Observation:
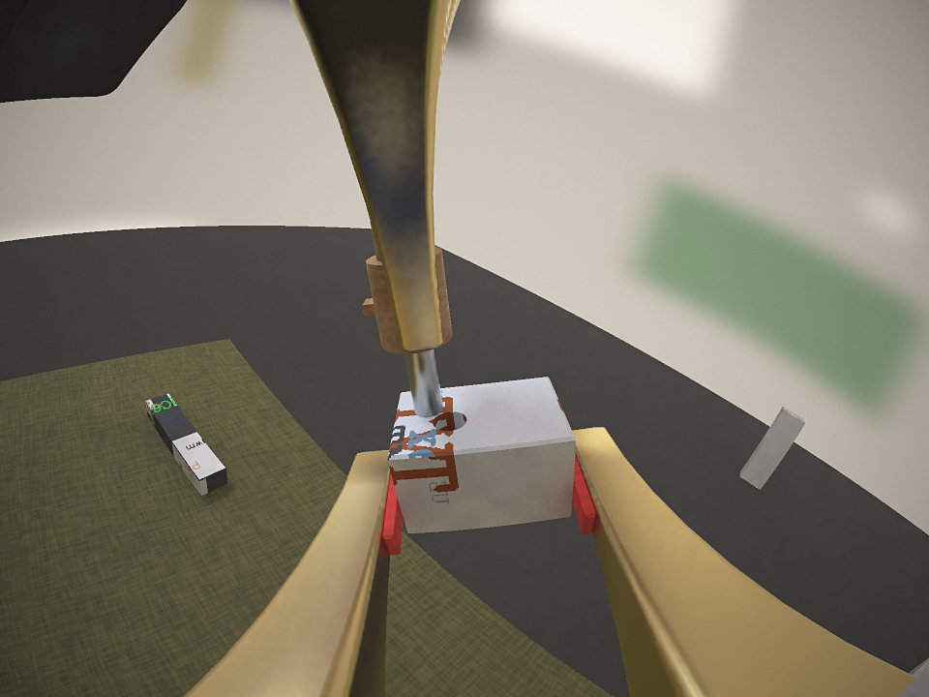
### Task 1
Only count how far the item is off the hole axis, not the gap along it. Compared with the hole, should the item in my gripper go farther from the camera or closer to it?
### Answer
It should go closer to the camera.

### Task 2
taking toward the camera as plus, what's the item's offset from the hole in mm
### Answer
-3.9 mm

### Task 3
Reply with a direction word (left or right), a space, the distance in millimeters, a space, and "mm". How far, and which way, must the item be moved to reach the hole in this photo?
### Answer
right 2.9 mm

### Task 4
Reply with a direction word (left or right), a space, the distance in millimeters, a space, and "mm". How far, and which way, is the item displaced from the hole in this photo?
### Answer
left 2.9 mm

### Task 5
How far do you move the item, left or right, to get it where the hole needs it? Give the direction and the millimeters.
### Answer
2.9 mm right
